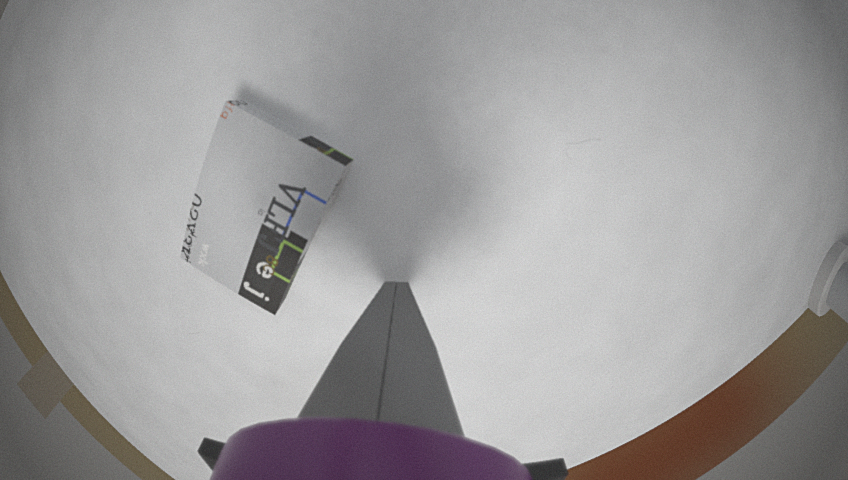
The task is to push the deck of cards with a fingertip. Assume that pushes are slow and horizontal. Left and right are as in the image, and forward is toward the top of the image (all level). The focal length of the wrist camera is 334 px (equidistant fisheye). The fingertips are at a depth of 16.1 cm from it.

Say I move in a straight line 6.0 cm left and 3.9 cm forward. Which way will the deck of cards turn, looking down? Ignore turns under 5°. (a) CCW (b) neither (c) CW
b
